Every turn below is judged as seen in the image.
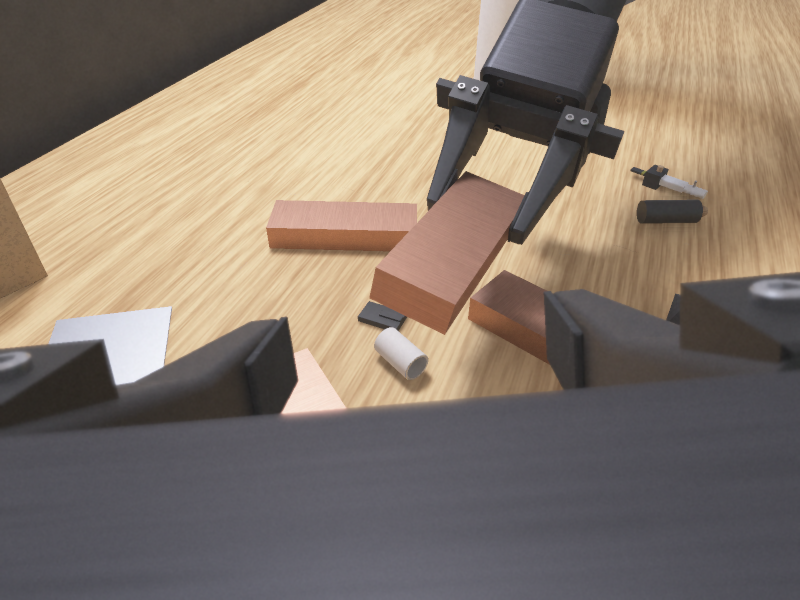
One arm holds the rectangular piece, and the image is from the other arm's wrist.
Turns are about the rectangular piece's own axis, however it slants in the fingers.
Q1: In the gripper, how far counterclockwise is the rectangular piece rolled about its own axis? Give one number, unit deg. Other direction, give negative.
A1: -4
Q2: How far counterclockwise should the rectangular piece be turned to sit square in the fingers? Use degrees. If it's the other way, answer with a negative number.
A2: +4
